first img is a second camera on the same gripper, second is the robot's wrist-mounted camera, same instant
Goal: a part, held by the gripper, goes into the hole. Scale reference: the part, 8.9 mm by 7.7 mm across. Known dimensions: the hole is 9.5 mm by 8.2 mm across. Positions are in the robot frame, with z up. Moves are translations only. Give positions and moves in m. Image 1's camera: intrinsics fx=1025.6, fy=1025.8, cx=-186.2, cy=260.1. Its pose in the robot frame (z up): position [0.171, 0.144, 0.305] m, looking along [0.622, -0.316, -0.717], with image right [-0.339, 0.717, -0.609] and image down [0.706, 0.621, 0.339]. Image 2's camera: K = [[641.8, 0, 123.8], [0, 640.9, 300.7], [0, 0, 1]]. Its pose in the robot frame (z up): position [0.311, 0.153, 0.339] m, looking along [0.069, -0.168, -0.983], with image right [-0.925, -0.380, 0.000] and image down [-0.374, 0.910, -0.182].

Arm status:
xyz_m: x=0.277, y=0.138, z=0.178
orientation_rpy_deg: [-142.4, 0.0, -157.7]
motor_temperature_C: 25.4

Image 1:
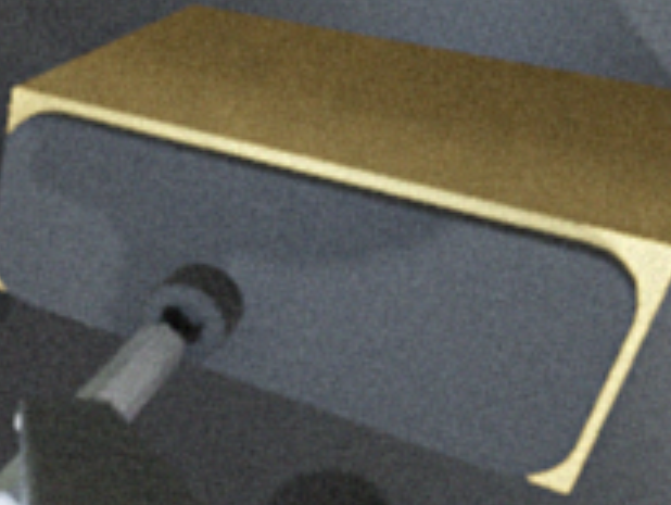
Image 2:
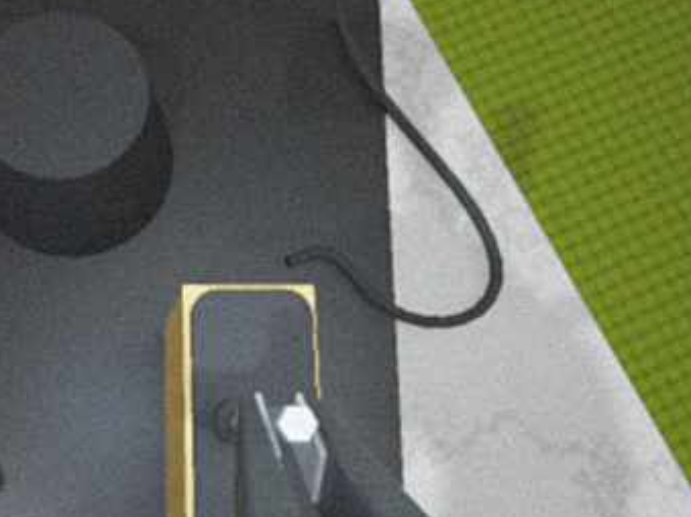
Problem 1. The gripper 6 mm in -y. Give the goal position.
x=0.277, y=0.132, z=0.178
